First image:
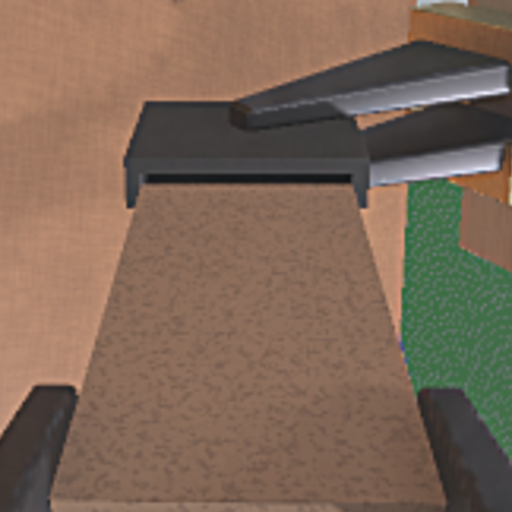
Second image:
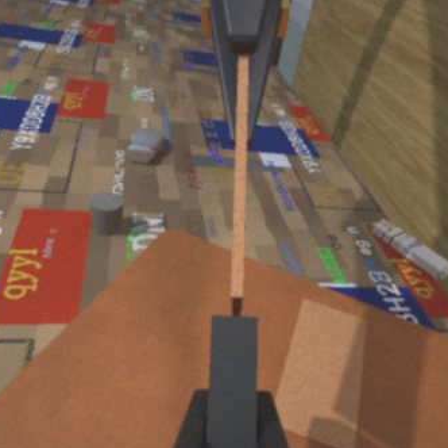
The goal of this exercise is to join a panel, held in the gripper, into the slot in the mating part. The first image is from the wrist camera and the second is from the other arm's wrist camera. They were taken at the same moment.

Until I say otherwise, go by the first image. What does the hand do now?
It's lined up and straight, so guide it straight in.
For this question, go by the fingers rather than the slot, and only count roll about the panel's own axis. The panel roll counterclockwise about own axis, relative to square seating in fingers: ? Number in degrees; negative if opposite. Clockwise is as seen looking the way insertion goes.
0
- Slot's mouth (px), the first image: [246, 183]
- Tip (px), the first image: [246, 191]
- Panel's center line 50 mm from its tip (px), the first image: [246, 304]
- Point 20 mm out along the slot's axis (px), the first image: [246, 219]
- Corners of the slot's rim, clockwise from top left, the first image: [142, 175], [351, 175], [350, 191], [143, 191]
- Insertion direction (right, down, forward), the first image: [0.03, -0.34, 0.94]
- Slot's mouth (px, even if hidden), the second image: [235, 332]
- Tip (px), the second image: [236, 313]
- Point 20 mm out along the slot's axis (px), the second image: [236, 271]
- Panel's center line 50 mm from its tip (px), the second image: [240, 174]
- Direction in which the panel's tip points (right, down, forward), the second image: [-0.03, 0.97, -0.25]
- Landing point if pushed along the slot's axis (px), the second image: [236, 332]
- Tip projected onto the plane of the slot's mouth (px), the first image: [246, 182]
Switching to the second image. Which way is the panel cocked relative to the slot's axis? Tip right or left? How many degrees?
0°
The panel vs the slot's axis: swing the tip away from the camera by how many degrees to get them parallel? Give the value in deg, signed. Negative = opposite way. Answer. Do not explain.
0
